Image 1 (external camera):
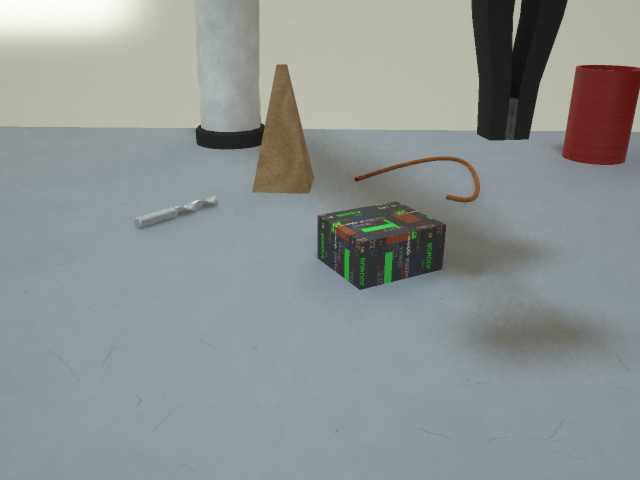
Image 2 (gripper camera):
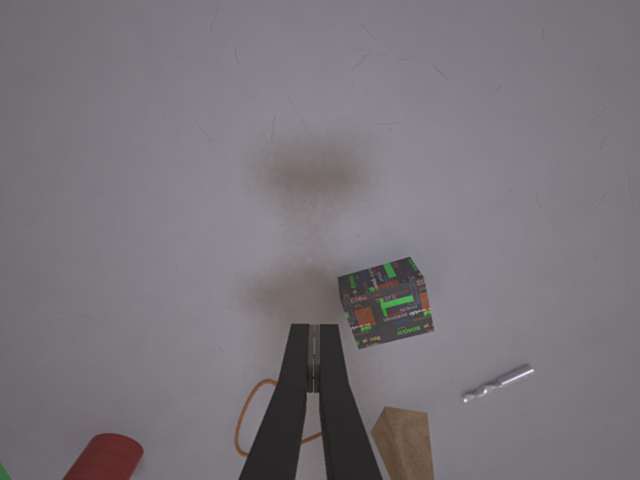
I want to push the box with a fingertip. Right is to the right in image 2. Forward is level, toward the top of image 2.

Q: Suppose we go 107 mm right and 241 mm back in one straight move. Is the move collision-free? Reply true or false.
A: false
